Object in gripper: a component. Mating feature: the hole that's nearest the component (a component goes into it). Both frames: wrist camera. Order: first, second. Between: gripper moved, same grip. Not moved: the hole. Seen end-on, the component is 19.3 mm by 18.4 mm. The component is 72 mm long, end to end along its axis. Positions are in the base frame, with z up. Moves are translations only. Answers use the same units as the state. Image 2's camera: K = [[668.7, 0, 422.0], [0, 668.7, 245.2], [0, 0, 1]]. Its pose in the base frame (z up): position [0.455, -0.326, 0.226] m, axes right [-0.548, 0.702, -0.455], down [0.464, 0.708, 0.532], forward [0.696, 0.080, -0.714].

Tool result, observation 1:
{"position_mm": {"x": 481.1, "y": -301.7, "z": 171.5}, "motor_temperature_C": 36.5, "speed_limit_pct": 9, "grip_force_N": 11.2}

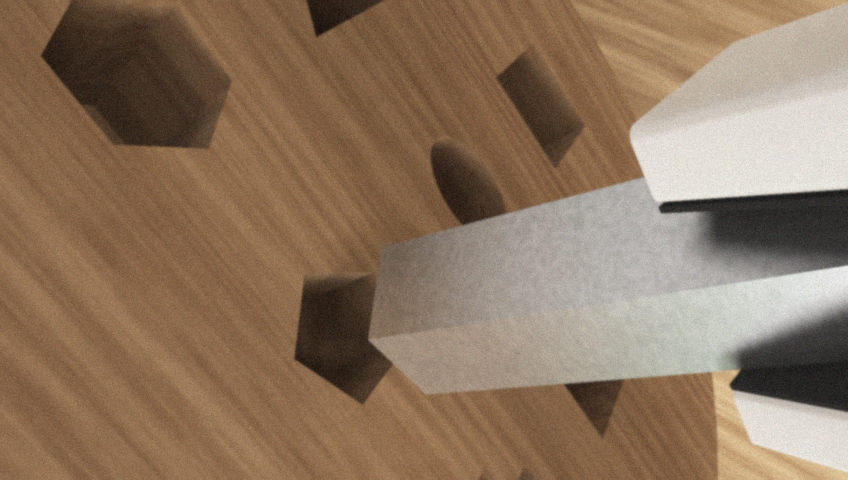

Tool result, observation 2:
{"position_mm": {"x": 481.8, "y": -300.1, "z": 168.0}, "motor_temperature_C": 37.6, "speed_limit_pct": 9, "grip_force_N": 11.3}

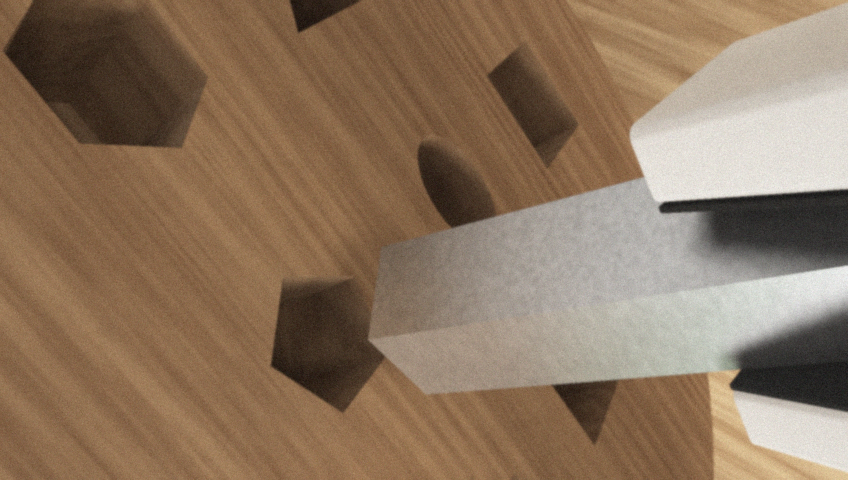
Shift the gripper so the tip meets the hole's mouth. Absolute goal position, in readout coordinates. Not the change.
{"x": 492.8, "y": -305.4, "z": 171.7}

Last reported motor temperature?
37.6 C

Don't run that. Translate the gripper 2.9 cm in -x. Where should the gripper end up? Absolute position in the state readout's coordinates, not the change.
{"x": 452.8, "y": -300.1, "z": 168.0}
